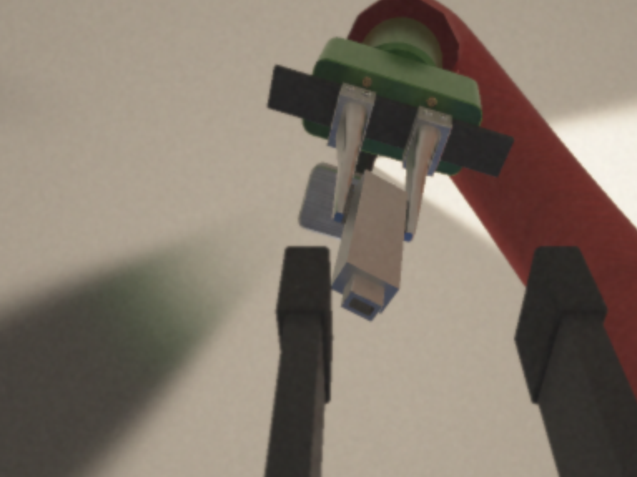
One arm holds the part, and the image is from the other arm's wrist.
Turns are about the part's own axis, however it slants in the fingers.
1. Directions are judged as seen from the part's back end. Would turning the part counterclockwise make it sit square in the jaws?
No

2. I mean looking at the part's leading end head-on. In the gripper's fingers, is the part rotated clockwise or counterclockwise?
Clockwise
